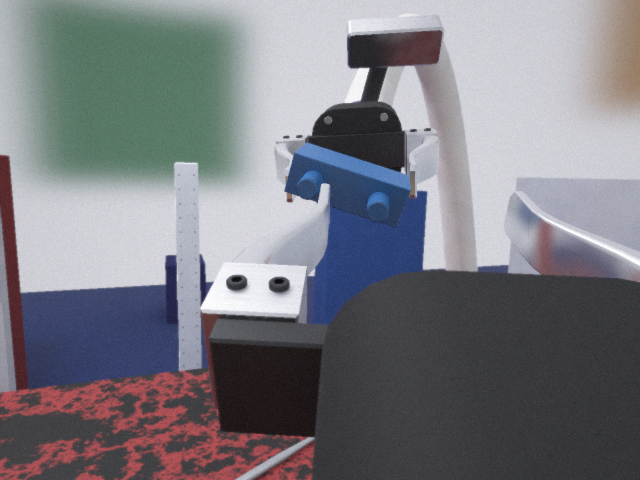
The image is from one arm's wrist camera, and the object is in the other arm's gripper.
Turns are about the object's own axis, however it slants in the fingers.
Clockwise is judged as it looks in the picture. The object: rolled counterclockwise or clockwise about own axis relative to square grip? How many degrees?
20° clockwise

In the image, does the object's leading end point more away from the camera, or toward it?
toward
